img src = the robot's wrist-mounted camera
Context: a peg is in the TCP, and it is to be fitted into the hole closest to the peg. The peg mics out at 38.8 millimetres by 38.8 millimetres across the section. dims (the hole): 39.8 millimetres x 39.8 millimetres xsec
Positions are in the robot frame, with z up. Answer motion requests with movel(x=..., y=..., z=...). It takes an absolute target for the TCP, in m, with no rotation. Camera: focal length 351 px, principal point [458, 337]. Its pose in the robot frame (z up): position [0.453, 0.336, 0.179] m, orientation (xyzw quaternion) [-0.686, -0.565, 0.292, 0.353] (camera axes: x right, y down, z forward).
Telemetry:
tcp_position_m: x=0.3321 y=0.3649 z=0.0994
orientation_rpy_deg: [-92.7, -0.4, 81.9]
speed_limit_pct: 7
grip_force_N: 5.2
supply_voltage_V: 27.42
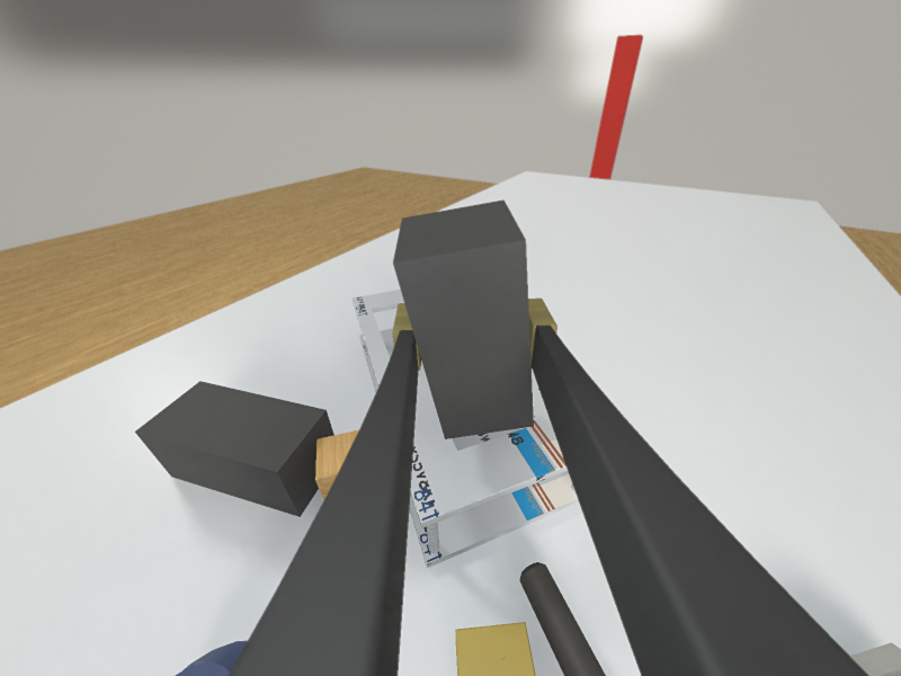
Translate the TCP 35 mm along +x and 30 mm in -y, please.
movel(x=0.3671, y=0.3349, z=0.0994)

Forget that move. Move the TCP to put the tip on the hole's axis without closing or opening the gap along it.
movel(x=0.3228, y=0.3652, z=0.0994)

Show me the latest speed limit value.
7%
